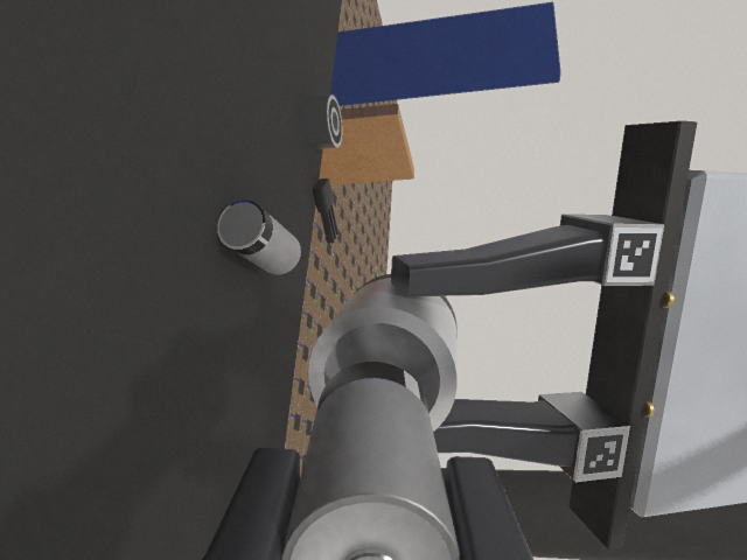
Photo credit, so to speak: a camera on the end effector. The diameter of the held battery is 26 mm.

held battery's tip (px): (372, 412)
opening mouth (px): (381, 379)
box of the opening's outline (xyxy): [324, 323, 439, 432]
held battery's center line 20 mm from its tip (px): (372, 459)
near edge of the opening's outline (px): (399, 326)
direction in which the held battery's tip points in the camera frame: [0.00, -0.21, 0.98]
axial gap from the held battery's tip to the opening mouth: 6 mm
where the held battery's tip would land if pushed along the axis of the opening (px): (376, 402)
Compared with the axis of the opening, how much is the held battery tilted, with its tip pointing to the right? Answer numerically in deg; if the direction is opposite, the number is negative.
-8.3
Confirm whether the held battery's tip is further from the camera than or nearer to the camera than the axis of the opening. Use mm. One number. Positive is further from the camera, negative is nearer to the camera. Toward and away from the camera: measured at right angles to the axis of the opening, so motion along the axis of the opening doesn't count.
6
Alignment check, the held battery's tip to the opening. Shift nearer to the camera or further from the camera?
nearer
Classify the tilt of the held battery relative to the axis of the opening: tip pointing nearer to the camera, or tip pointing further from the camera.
further
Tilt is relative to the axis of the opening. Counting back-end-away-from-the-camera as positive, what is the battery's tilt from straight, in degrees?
-2.8 degrees
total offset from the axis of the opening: 6 mm
